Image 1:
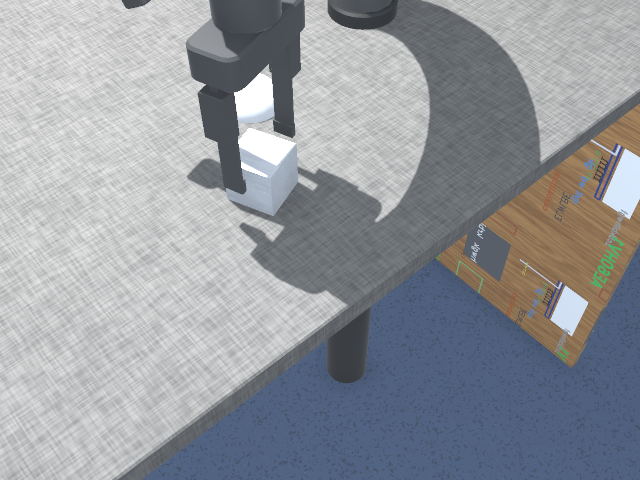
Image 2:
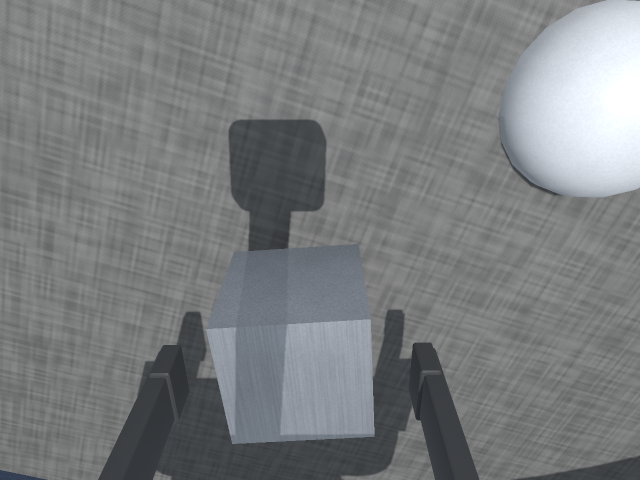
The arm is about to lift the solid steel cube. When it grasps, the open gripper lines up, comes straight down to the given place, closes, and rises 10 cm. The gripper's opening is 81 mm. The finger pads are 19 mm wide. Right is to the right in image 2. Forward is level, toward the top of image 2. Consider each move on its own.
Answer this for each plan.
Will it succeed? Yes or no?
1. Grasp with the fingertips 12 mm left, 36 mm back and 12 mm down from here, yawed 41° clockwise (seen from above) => No
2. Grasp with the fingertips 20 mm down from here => Yes
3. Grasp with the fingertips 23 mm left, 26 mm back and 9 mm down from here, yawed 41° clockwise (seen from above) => No
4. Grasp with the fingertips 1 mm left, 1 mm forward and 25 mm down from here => Yes
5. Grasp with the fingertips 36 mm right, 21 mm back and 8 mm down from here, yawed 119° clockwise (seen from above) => No
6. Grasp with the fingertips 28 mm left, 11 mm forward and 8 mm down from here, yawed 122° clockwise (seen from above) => No
